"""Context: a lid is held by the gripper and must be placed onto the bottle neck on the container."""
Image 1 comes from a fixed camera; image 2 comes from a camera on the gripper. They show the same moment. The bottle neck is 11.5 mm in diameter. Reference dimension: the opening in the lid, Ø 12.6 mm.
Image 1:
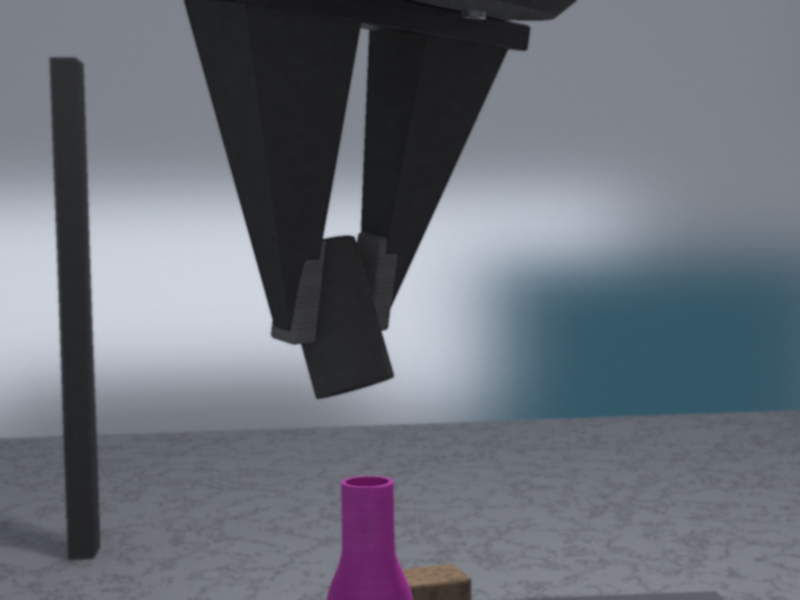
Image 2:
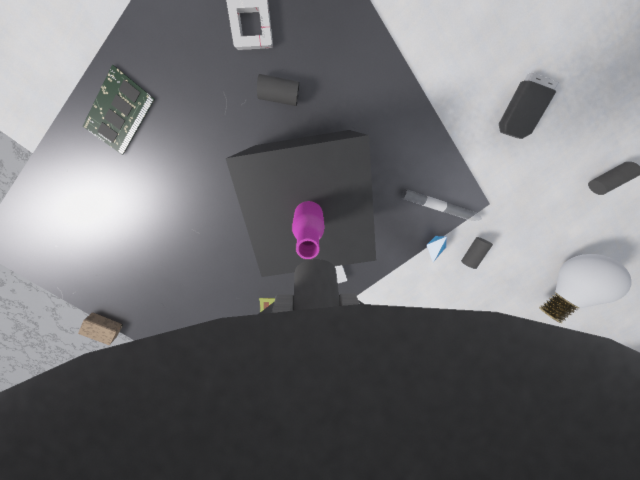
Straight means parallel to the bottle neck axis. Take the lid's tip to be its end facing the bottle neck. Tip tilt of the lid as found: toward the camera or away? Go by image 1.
As found, the tip is tilted 12° toward the camera.

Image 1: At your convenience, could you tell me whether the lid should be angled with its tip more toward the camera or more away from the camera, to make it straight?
Away

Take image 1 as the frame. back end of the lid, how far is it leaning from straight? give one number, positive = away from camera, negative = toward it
+12°

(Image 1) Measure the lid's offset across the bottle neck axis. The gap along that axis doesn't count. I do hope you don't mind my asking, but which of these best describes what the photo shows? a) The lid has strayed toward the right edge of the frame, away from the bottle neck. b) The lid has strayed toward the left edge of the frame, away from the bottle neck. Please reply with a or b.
b

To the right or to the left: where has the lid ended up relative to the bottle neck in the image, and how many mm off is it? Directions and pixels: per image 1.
To the left, 2.1 mm

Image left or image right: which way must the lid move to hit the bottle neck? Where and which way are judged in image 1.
Image right

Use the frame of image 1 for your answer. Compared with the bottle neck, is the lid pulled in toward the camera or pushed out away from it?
Pulled in

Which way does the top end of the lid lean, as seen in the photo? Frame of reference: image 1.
Left
